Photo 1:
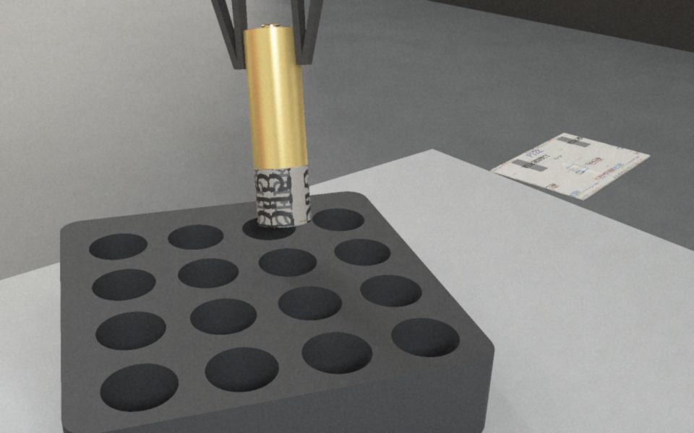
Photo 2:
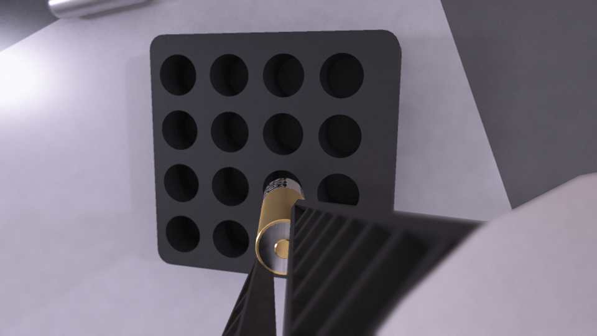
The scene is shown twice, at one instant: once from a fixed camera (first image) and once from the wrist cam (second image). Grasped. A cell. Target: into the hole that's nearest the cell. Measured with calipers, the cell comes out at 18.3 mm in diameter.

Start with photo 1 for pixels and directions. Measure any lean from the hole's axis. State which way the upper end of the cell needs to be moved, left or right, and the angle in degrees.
Right, 4 degrees
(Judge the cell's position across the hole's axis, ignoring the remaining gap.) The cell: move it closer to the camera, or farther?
Closer
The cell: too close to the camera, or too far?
Too far
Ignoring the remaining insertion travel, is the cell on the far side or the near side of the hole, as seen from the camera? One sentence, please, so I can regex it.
It is on the far side.
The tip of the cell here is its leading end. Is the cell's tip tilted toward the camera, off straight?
Yes.
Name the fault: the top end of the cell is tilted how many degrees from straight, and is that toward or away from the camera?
17 degrees away from the camera
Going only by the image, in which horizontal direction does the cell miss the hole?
Leftward
